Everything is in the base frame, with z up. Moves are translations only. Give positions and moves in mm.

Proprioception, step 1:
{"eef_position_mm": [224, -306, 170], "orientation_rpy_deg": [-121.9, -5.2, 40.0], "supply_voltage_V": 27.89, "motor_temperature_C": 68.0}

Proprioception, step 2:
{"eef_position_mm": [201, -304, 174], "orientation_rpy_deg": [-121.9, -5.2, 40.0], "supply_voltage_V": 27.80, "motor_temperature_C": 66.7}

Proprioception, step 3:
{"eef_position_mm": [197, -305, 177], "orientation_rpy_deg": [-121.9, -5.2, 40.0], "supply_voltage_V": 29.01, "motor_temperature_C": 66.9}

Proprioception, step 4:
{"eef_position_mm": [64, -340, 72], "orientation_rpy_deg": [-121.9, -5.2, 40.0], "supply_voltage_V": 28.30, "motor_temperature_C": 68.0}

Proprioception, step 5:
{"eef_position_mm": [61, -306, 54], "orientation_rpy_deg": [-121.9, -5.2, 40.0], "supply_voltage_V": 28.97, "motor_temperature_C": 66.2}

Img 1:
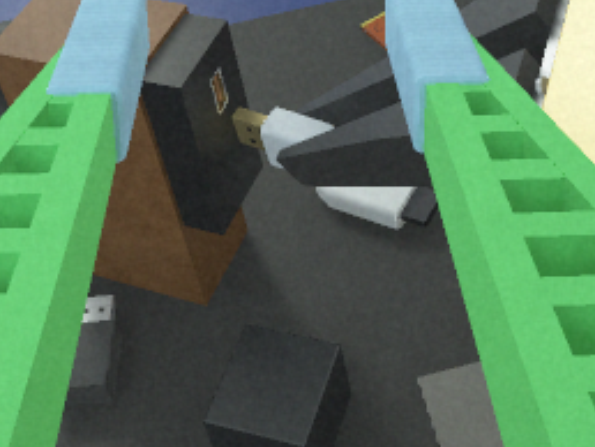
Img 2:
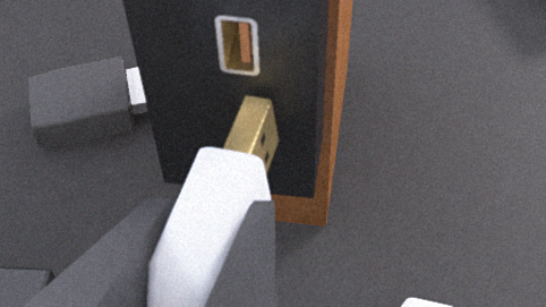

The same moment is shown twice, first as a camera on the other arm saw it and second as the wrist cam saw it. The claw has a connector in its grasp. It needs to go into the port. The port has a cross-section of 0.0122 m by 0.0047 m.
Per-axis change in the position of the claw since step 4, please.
[-3, 34, -18]
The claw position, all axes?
[61, -306, 54]
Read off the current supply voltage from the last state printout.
28.97 V
